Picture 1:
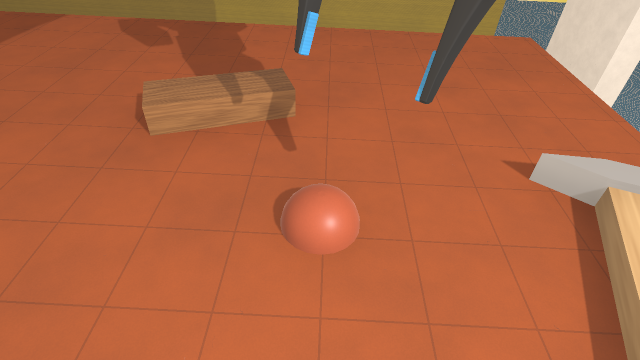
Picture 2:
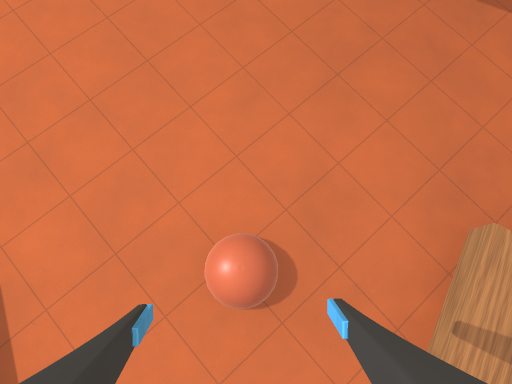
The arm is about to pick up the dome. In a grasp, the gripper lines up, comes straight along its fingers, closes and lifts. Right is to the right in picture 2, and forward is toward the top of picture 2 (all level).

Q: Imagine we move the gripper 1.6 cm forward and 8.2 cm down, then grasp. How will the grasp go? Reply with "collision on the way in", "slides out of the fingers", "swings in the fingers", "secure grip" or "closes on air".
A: secure grip

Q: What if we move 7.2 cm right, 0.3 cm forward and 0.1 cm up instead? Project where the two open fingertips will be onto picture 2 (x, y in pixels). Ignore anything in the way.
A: [336, 304] and [502, 299]

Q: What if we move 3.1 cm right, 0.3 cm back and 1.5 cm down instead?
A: [232, 316] and [388, 311]

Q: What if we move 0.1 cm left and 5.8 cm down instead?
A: [176, 306] and [300, 302]

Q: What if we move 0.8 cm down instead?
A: [157, 310] and [323, 305]

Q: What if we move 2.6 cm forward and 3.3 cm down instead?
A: [173, 253] and [309, 250]

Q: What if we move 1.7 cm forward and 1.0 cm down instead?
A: [162, 269] and [320, 265]

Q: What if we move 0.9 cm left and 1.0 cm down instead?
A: [137, 310] and [300, 305]
